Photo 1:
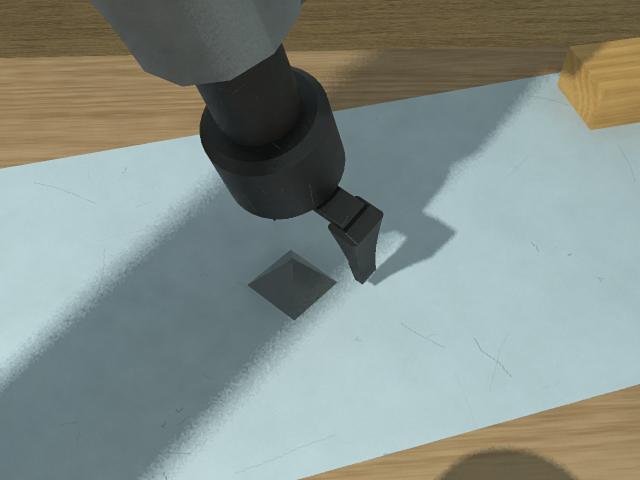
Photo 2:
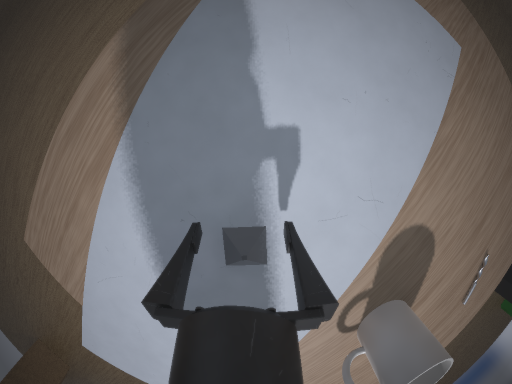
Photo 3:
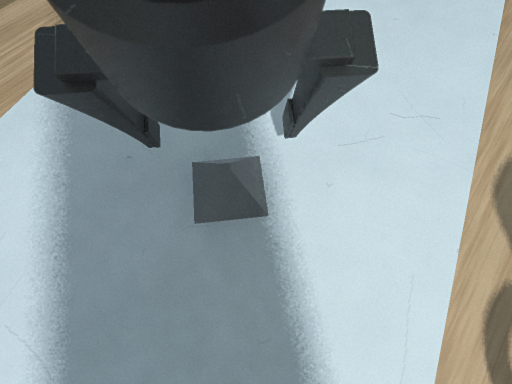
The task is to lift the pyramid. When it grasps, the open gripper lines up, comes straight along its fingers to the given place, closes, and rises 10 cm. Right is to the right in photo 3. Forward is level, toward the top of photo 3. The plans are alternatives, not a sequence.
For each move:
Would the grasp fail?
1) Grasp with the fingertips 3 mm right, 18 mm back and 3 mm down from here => Yes
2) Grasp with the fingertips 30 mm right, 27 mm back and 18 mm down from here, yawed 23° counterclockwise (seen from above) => Yes
